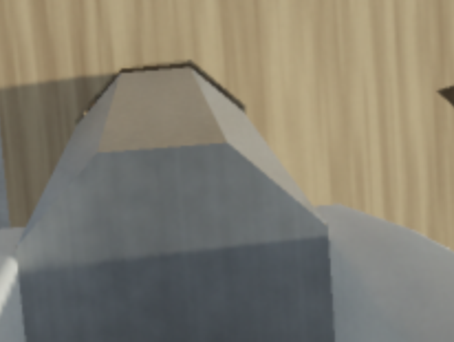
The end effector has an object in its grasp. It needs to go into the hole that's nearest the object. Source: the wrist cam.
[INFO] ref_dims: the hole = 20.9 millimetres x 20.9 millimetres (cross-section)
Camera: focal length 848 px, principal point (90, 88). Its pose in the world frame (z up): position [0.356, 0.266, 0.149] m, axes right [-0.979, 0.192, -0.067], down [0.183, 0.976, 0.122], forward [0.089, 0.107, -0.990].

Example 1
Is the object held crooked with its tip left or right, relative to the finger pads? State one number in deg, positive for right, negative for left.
0

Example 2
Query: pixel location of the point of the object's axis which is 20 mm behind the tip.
(165, 192)

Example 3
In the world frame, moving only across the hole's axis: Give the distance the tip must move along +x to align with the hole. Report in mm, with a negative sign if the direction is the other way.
0

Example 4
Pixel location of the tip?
(162, 152)

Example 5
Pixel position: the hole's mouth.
(162, 147)

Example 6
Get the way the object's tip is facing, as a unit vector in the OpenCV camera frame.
[0.07, -0.12, 0.99]

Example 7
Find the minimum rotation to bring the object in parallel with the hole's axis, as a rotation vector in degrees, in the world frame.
[0, 0, 0]

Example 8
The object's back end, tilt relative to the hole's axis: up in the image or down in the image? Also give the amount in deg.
0°

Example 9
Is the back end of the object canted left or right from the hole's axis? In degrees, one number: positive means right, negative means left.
0

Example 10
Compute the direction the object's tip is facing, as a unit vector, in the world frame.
[0.00, 0.00, -1.00]

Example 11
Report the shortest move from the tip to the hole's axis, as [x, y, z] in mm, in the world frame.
[-0.1, -0.1, 0.0]

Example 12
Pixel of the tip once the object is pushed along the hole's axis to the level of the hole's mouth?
(161, 147)

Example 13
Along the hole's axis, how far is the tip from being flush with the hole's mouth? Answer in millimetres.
Unclear when looking along the axis: about 0 to 8 mm. A side view would help.

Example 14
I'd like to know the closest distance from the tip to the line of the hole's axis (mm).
0
